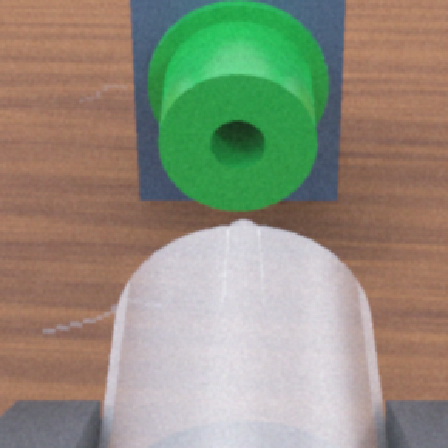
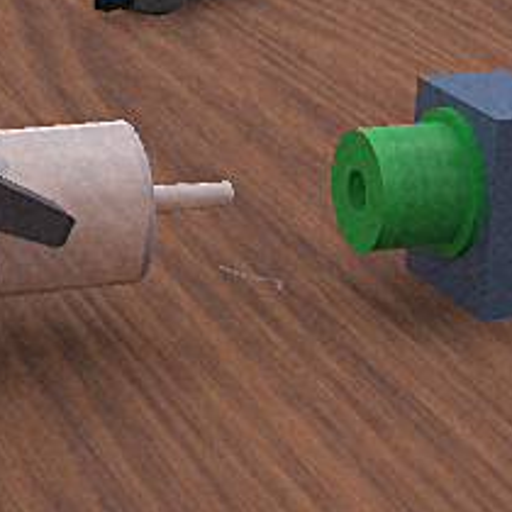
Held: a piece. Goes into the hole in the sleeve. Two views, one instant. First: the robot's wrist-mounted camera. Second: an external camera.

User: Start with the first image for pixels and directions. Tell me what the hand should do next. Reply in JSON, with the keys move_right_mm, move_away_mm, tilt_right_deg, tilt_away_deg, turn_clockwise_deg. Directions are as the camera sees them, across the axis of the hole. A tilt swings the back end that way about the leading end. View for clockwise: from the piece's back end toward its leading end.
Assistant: {"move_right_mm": -0.6, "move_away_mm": 1.6, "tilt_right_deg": 0, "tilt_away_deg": 0, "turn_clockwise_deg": 0}
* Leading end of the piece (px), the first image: (243, 233)
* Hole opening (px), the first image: (237, 144)
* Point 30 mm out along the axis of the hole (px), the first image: (236, 307)
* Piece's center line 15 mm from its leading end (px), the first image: (243, 328)
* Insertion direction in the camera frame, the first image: [0.00, -0.53, 0.85]
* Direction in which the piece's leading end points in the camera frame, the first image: [0.00, -0.53, 0.85]
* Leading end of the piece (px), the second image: (229, 193)
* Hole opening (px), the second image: (356, 191)
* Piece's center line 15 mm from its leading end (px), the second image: (129, 202)
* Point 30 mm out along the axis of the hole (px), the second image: (162, 209)
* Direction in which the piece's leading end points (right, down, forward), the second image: [0.94, -0.11, 0.32]
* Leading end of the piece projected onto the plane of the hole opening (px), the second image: (359, 181)
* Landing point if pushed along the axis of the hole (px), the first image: (243, 132)
